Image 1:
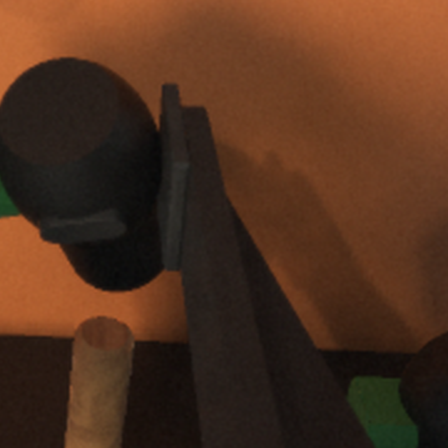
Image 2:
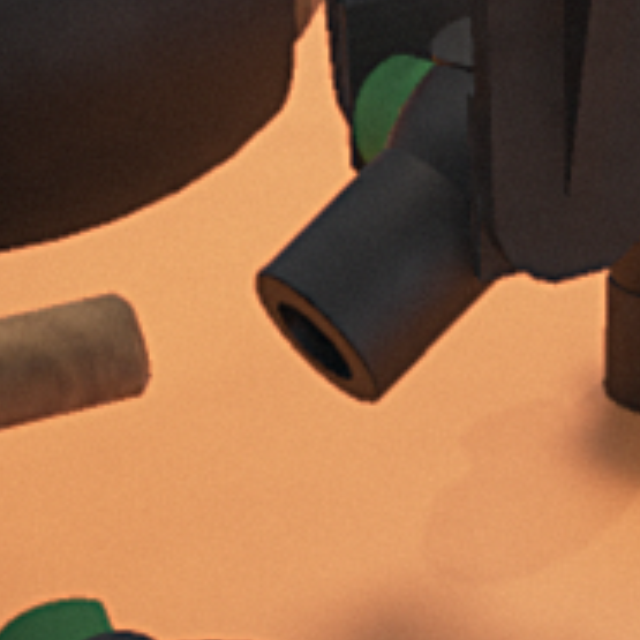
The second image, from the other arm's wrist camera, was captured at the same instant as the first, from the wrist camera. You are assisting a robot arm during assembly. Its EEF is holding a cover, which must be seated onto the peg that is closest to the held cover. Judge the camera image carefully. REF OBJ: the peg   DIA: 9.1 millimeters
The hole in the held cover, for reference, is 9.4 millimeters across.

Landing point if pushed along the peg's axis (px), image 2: (149, 381)
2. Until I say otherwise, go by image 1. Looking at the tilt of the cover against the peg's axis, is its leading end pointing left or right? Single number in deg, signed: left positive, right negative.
-13
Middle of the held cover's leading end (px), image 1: (120, 241)
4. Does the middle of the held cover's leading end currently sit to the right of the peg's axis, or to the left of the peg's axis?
Right
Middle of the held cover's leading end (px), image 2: (314, 341)
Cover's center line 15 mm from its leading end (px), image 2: (427, 229)
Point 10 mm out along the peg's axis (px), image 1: (110, 284)
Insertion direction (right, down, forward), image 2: [-0.93, 0.28, -0.25]
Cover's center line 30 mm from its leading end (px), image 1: (74, 145)
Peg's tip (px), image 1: (104, 333)
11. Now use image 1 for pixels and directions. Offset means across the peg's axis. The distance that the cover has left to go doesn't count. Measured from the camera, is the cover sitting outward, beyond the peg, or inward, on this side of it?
Outward
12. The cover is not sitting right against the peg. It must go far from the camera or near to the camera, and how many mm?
Near to the camera, by 3.4 mm.
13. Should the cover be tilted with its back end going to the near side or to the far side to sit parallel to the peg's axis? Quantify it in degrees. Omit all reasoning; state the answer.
Far side, 27 degrees
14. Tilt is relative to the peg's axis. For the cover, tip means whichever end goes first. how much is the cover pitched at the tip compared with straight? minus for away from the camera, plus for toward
-27°
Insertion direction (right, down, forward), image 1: [-0.02, 0.82, 0.58]
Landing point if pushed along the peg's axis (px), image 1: (111, 317)
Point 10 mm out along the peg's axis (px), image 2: (248, 315)
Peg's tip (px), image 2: (139, 341)
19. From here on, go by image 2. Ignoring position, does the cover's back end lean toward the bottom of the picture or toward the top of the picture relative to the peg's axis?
Up
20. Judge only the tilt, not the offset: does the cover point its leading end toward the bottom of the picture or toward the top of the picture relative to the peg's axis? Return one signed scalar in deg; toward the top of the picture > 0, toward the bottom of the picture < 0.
-30
